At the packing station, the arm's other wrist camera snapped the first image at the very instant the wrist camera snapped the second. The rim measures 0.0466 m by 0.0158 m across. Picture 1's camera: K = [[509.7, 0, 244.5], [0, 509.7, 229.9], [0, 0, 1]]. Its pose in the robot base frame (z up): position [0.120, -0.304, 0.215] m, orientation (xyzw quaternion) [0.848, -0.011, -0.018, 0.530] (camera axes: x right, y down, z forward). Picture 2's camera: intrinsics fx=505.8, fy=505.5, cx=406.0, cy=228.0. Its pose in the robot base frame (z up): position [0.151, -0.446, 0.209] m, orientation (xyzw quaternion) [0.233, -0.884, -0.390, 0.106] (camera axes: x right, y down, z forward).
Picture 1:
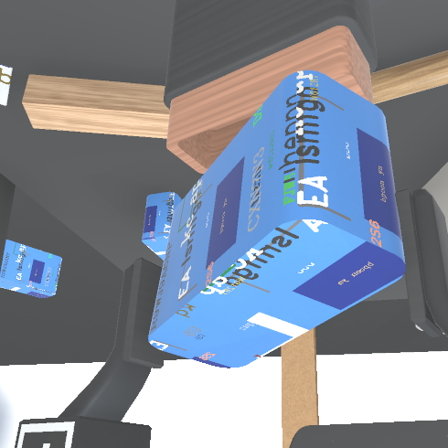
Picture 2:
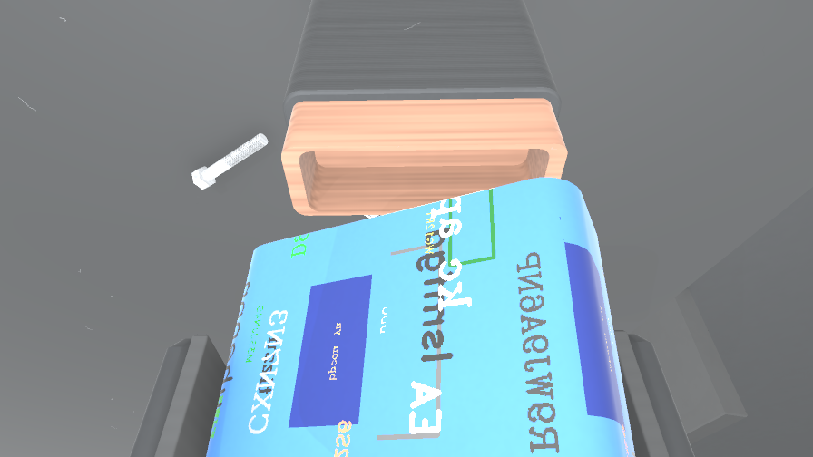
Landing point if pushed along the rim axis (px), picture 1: (266,123)
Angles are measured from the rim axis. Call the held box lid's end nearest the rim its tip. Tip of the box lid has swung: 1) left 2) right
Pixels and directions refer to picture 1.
2
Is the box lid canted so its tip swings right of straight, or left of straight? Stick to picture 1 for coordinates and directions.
Right
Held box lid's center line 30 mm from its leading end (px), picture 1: (258,302)
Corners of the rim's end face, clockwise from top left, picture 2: (278,147), (570,143), (550,212), (295,215)
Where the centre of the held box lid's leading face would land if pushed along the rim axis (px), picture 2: (413,191)
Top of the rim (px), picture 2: (423,182)
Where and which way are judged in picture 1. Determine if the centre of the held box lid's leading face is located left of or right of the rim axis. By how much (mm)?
Right, 0.4 mm
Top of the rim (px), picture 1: (264,131)
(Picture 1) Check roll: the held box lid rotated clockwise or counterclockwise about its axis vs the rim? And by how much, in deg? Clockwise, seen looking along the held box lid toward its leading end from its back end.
Counterclockwise, 26°
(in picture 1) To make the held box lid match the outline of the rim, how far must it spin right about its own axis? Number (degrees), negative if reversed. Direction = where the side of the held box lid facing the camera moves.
26
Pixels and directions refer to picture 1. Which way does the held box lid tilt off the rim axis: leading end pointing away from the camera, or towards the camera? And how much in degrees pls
Away, 11°
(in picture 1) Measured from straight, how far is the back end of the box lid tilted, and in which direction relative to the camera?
11°, toward the camera
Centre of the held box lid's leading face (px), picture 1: (266,174)
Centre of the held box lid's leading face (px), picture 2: (415,249)
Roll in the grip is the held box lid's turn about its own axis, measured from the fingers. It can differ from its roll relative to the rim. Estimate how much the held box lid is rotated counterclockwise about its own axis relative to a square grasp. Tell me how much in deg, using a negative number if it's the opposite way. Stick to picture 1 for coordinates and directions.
27
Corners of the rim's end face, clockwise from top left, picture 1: (161,144), (349,70), (377,116), (202,175)
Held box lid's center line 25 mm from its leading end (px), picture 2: (407,416)
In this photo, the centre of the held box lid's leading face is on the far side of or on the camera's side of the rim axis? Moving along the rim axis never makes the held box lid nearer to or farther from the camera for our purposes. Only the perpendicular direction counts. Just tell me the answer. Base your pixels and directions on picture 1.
Camera's side
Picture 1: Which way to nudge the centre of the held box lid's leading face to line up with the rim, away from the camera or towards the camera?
Away
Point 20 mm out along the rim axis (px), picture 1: (264,210)
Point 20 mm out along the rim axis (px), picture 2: (427,276)
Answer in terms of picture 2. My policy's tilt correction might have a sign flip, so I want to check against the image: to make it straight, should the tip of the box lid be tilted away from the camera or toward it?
The tip should be tilted away from the camera.
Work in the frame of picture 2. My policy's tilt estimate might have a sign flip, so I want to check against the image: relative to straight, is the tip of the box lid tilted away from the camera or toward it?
The tip is tilted toward the camera.
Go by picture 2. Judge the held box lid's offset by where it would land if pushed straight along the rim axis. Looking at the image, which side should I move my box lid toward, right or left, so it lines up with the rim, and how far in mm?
Right, 1.8 mm
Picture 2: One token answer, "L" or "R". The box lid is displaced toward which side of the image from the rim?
L
